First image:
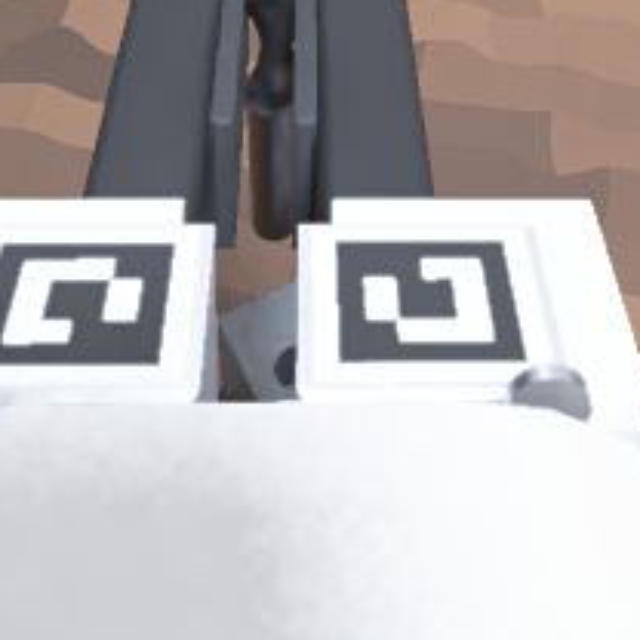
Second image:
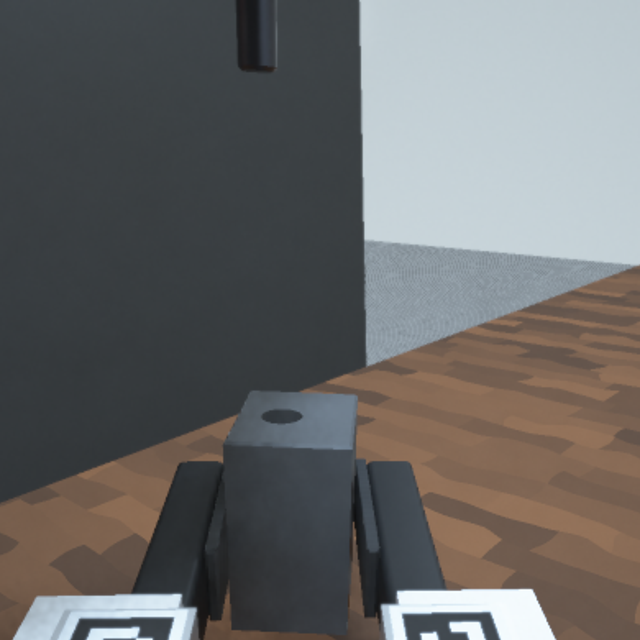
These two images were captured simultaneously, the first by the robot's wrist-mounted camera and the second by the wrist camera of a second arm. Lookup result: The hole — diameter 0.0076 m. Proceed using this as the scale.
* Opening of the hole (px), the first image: [297, 368]
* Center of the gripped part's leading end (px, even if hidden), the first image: [274, 222]
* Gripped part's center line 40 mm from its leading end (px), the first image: [272, 61]
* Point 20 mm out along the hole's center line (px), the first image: [298, 322]
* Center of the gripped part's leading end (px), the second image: [257, 71]
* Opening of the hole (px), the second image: [281, 416]
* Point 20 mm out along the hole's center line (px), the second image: [280, 307]
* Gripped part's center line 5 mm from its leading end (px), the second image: [256, 34]
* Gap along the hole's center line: 56.1 mm
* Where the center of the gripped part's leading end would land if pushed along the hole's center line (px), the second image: [265, 413]
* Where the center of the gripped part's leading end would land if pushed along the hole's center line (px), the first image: [276, 370]
